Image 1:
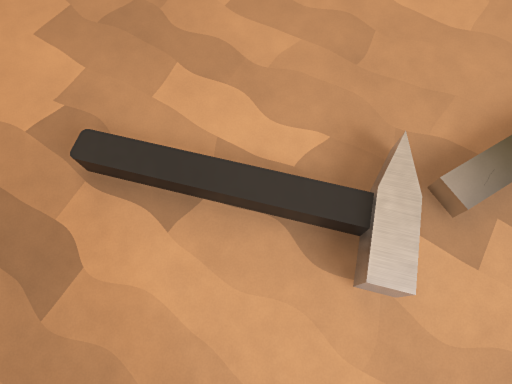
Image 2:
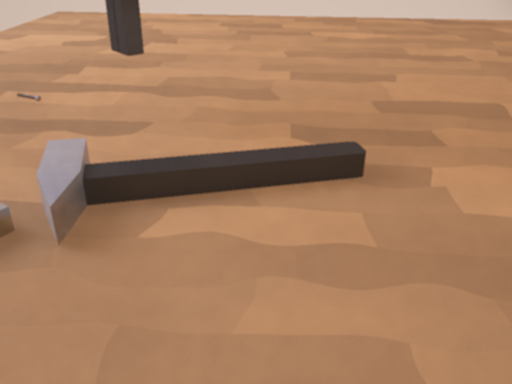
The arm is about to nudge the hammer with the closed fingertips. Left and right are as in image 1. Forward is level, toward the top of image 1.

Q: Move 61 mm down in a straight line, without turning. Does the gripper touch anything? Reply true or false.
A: true
